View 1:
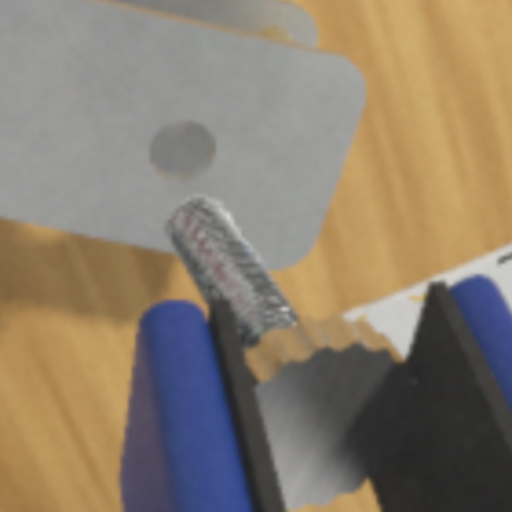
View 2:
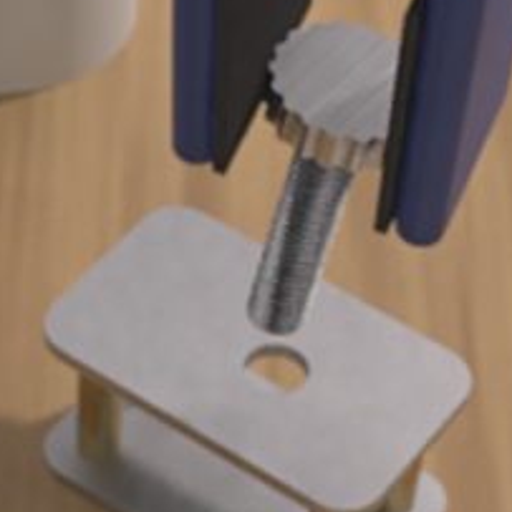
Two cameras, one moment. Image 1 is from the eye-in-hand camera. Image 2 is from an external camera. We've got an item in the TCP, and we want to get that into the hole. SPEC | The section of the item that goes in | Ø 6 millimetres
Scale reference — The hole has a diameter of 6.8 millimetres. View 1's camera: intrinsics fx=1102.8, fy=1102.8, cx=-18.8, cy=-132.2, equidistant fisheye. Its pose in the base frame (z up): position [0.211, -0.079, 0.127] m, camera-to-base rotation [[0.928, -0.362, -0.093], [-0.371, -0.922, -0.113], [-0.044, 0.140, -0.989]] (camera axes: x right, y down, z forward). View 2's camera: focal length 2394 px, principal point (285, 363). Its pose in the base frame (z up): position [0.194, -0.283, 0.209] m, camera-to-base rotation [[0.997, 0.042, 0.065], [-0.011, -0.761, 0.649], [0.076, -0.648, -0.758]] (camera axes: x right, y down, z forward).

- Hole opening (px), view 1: (182, 151)
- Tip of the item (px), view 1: (196, 222)
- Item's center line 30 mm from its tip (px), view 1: (308, 404)
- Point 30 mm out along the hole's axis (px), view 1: (230, 298)
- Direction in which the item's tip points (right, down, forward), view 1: [-0.09, -0.14, 0.99]
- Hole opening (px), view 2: (276, 369)
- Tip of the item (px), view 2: (275, 313)
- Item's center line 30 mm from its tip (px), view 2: (342, 105)
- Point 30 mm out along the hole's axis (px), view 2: (300, 160)
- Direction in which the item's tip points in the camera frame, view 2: [-0.20, 0.60, 0.78]
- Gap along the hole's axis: 11 mm
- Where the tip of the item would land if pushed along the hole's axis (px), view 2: (267, 386)
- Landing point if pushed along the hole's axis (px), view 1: (181, 174)

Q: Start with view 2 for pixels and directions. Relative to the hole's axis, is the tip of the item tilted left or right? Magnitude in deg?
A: Left, 7.3°

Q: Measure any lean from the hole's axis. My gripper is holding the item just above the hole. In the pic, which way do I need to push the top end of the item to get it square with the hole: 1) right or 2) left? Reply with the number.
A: 2

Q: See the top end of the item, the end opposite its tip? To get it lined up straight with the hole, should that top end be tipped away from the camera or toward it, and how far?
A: Away from the camera, 2.4 degrees.

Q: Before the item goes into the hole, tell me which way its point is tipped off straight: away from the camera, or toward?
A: Away

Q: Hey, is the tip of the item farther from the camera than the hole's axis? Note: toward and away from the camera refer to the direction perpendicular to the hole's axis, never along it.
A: No

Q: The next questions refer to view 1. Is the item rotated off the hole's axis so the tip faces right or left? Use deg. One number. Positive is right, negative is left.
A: -7.2

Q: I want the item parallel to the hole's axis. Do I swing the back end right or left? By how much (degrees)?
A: Left, 7.2°
